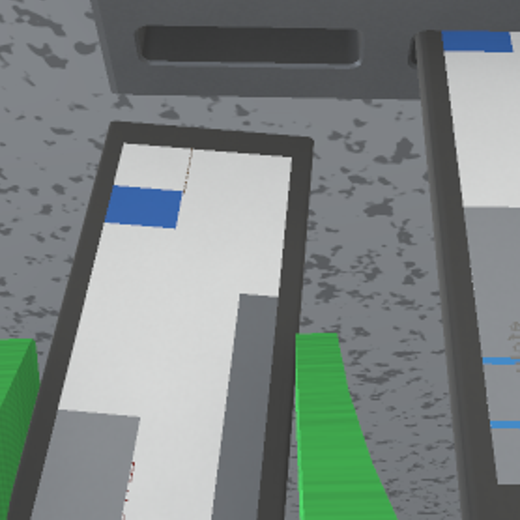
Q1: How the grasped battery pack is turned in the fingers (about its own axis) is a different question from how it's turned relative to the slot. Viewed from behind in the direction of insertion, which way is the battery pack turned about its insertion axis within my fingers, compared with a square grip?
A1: Clockwise
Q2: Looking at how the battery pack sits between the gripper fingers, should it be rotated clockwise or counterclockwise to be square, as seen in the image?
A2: Counterclockwise
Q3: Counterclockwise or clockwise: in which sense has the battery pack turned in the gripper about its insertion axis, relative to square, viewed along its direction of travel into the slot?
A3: Clockwise
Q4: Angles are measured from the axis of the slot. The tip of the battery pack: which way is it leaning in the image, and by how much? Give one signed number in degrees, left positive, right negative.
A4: -3.8°
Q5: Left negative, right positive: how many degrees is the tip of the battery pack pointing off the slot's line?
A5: 3.8°
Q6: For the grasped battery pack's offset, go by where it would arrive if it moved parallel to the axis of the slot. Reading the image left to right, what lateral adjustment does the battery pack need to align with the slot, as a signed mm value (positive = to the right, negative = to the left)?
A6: +5.4 mm
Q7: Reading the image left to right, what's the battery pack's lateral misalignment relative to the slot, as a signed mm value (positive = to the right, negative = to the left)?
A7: -5.4 mm
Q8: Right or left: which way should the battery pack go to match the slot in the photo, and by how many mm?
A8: Right, 5.4 mm
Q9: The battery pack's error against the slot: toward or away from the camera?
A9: Away
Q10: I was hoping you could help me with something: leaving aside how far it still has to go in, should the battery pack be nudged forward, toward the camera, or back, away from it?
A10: forward
